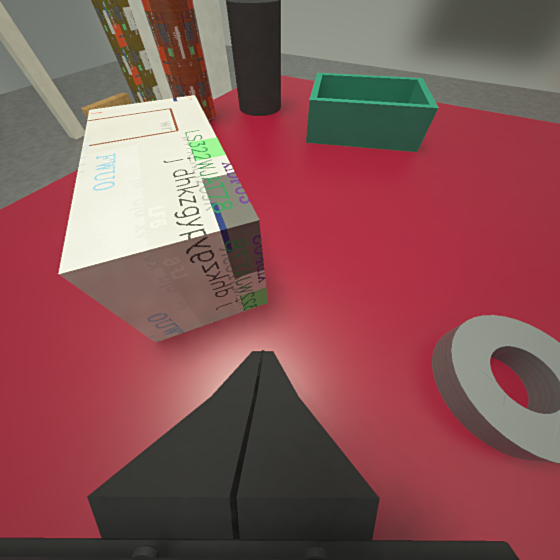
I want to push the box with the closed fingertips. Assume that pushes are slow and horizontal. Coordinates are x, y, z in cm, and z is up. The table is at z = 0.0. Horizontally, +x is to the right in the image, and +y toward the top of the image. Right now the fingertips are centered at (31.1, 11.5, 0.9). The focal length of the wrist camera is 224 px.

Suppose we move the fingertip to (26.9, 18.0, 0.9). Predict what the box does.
It slides along with almost no turn.

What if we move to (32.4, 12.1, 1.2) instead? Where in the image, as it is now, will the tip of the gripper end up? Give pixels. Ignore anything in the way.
(286, 344)
